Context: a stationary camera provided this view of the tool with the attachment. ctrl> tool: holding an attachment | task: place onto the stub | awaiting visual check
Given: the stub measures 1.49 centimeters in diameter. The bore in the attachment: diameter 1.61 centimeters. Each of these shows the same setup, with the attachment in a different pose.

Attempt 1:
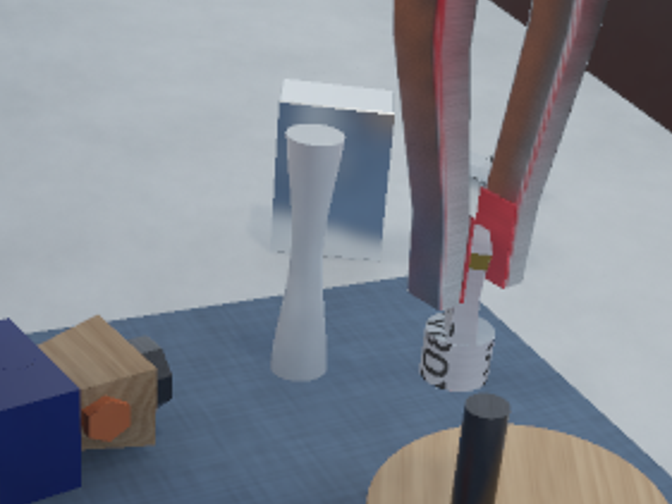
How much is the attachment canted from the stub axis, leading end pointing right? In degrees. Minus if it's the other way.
-1
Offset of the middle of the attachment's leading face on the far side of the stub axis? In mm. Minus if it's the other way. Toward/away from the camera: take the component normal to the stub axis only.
0.9
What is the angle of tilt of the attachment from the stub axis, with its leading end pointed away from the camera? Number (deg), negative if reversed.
-1
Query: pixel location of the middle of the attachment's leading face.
(453, 374)
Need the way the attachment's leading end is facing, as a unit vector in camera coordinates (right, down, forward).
[-0.19, 0.88, 0.45]
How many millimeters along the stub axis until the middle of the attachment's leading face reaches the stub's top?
9.5 mm

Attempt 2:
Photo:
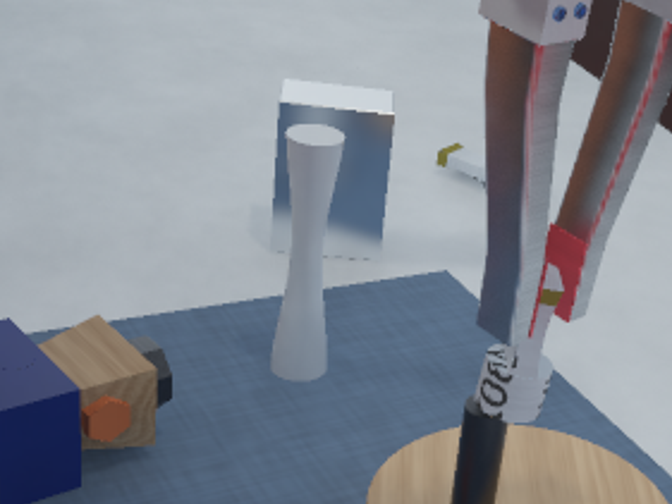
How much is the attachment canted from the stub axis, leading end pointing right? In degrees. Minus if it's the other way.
-6
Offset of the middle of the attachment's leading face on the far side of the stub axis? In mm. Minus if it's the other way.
0.2
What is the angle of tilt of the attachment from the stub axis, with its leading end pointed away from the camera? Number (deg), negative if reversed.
-2
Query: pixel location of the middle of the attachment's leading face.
(507, 404)
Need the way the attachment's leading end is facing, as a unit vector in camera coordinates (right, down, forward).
[-0.28, 0.87, 0.41]
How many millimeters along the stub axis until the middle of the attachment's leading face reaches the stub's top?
1.3 mm

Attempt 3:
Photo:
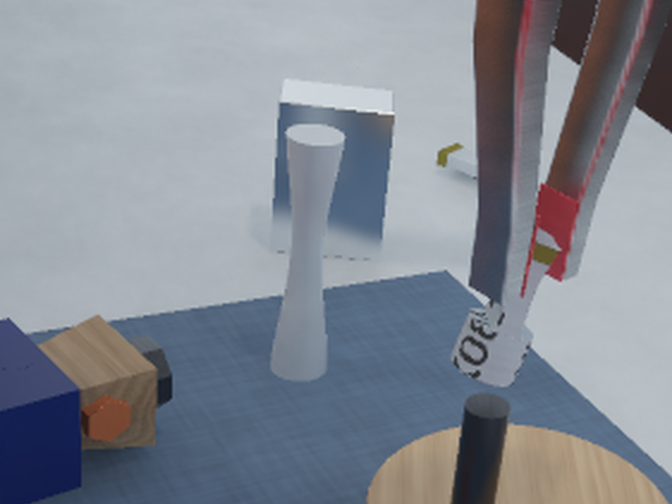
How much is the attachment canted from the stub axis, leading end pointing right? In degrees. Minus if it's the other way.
-14
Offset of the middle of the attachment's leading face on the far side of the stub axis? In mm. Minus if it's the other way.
2.7
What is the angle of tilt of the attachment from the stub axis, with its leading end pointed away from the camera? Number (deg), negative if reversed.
-11
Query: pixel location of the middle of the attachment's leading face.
(481, 369)
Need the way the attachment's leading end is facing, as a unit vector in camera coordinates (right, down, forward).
[-0.40, 0.88, 0.25]
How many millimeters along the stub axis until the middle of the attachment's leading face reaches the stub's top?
11.4 mm

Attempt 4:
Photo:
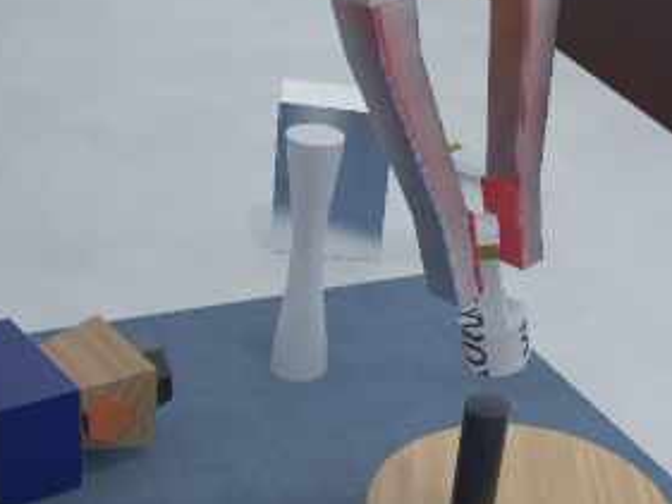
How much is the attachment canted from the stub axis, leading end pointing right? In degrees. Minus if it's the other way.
13
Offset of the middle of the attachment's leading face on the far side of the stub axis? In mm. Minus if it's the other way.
10.2
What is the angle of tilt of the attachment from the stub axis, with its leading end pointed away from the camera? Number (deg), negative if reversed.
5
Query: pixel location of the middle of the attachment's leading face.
(497, 357)
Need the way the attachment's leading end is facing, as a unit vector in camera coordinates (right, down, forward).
[0.05, 0.84, 0.54]
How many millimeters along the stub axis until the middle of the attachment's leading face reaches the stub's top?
12.2 mm

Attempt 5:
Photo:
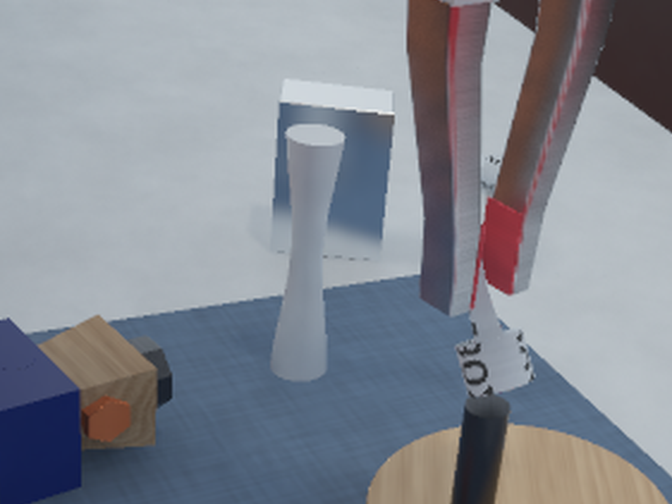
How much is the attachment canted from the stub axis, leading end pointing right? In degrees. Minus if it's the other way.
24
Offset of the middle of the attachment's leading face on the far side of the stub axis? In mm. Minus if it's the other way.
-2.3
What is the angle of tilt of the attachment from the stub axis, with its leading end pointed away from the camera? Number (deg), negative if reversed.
-24
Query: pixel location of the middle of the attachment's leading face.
(502, 387)
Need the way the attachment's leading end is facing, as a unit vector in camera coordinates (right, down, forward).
[0.25, 0.97, 0.09]
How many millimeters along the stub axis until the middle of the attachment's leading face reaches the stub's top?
8.9 mm
